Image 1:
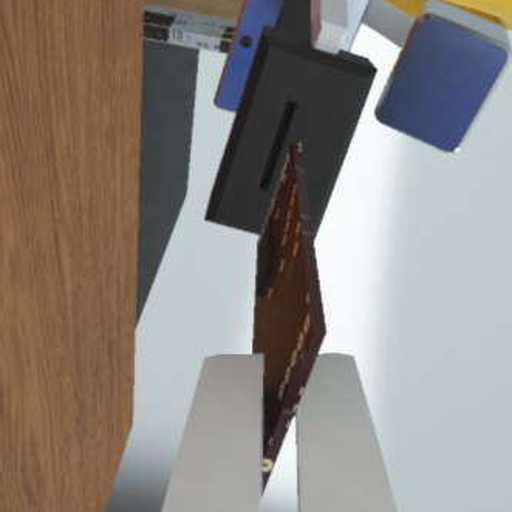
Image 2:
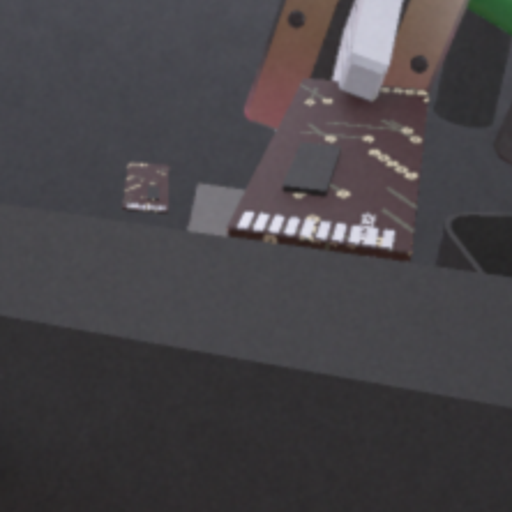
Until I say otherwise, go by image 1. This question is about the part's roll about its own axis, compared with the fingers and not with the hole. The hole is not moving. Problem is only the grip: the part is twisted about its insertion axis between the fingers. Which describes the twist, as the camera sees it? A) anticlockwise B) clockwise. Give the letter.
B
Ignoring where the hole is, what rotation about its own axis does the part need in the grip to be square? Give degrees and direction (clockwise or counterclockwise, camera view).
18° counterclockwise
